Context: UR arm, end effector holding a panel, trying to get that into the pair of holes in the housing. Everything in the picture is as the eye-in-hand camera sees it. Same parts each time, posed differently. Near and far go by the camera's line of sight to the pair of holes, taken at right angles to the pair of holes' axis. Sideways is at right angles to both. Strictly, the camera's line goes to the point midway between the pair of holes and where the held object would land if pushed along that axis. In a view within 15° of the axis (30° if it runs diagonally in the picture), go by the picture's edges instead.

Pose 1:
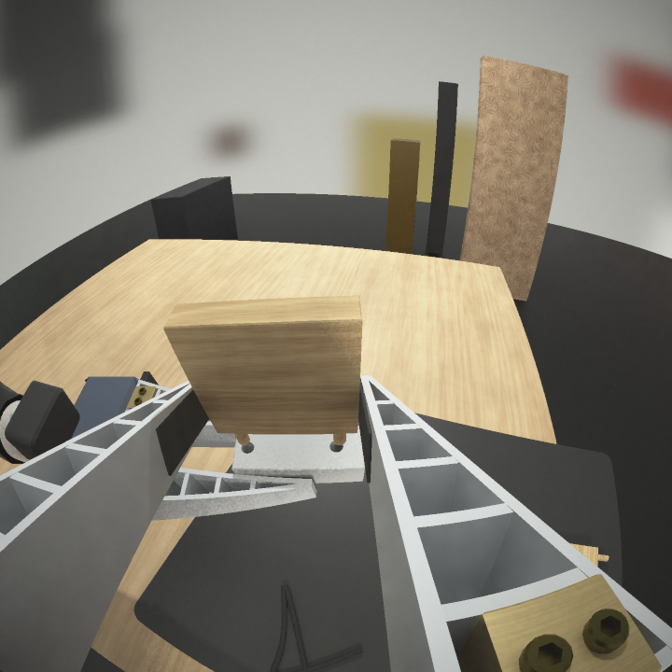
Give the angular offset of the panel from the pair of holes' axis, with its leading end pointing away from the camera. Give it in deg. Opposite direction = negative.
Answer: 0

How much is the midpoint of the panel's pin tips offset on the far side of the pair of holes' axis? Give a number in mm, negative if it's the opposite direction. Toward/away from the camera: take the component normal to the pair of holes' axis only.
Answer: -3.6

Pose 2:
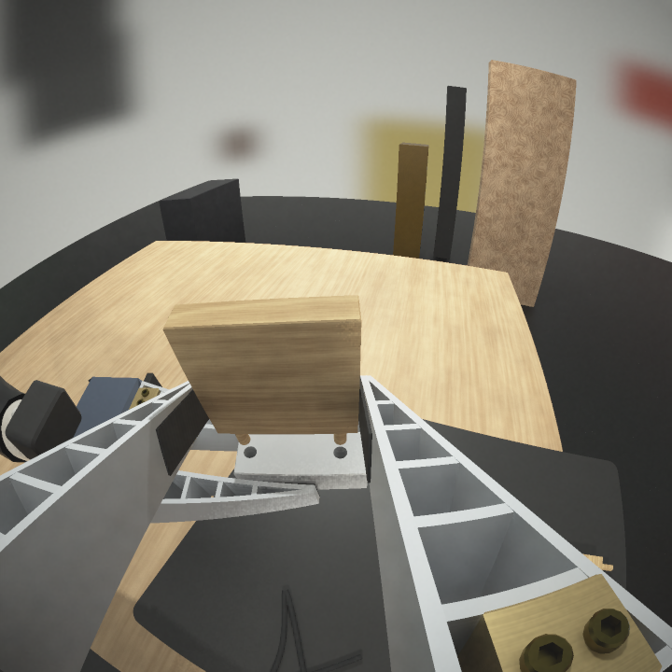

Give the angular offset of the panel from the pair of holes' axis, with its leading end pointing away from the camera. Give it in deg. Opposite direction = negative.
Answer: 0

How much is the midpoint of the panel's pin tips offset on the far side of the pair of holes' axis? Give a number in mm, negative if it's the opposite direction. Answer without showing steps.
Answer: 0.0

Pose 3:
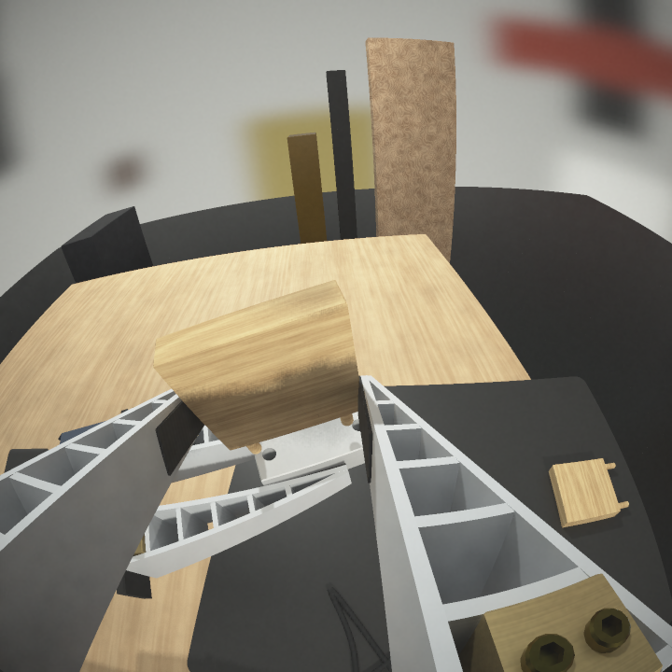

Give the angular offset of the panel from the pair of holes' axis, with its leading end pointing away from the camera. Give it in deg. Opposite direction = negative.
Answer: 3

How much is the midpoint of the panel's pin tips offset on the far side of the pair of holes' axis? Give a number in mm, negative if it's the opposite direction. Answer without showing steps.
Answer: 1.8

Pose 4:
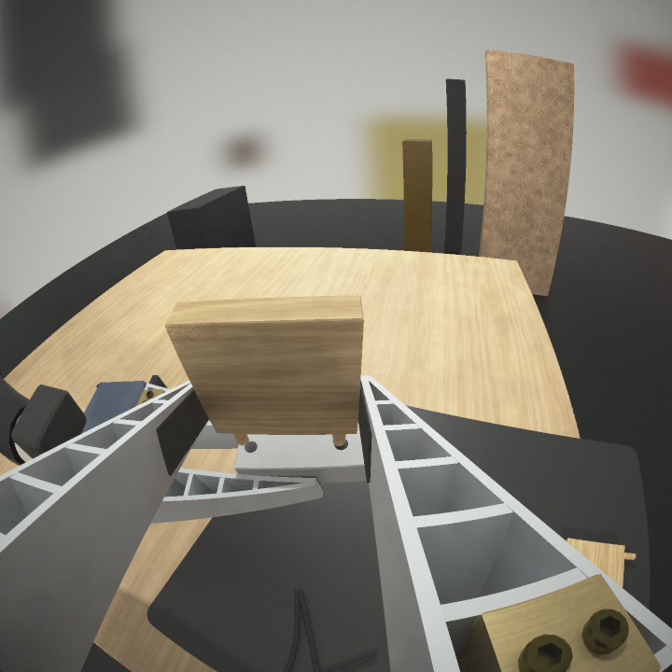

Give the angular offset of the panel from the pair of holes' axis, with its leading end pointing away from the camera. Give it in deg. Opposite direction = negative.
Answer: 2

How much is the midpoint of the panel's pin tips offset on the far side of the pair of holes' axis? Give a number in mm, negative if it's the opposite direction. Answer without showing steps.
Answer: -2.1

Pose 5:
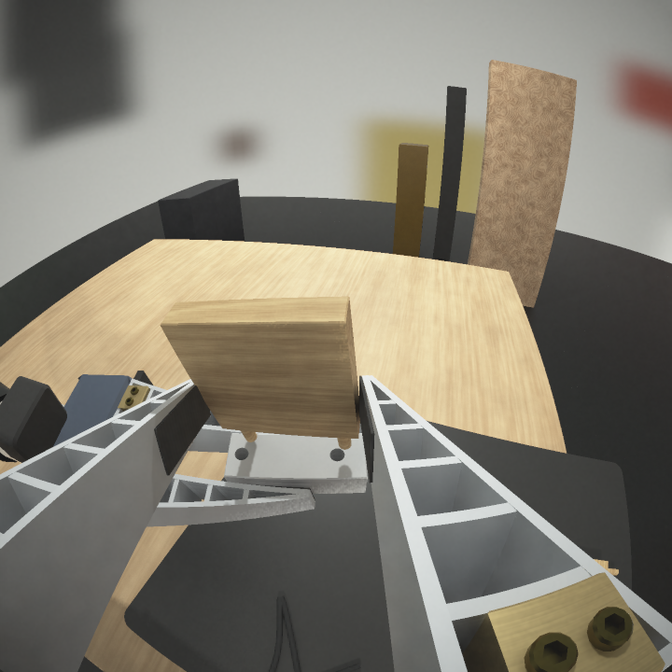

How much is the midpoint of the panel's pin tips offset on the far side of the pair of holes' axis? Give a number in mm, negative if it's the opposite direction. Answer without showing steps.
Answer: 3.9

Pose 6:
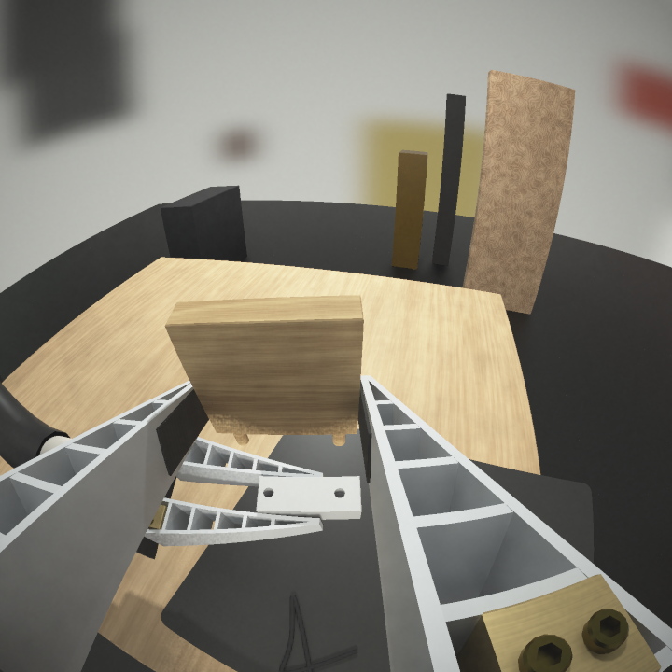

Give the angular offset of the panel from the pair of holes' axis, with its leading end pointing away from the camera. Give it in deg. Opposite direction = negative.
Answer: 0

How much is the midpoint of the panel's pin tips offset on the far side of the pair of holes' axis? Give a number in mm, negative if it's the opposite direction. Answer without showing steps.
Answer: 0.0

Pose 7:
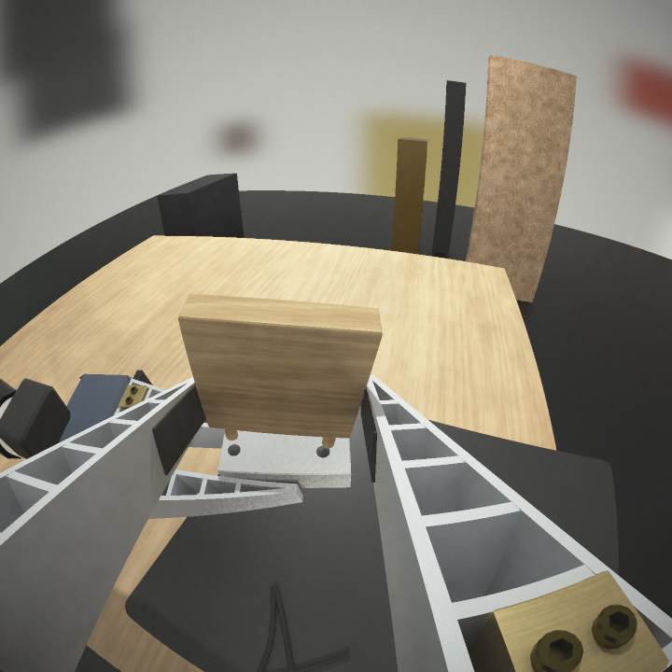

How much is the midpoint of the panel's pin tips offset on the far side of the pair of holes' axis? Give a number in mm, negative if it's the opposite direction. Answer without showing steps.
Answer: -1.0

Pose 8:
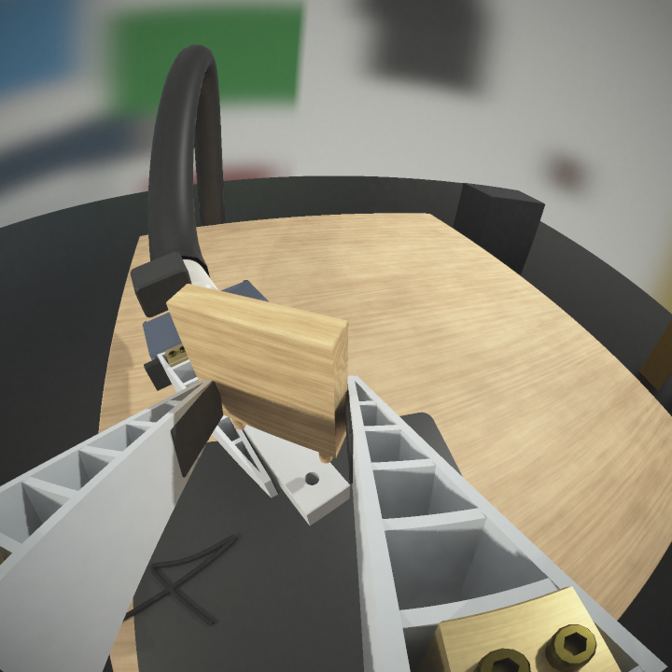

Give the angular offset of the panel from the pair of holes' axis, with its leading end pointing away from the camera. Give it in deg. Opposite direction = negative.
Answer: 0

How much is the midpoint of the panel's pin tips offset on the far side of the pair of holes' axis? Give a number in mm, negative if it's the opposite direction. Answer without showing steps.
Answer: -2.6
